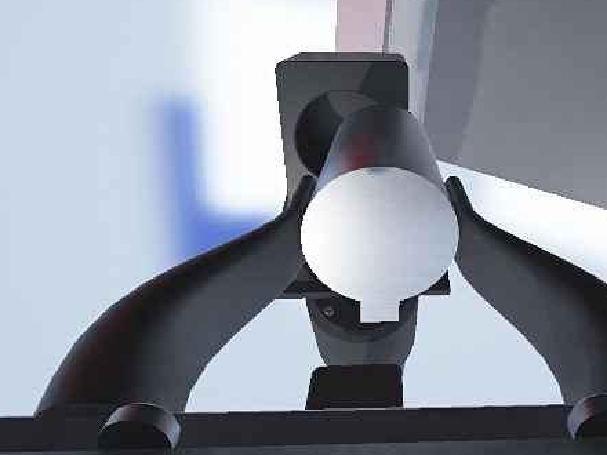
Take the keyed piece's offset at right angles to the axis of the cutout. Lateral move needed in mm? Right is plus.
-12.2 mm
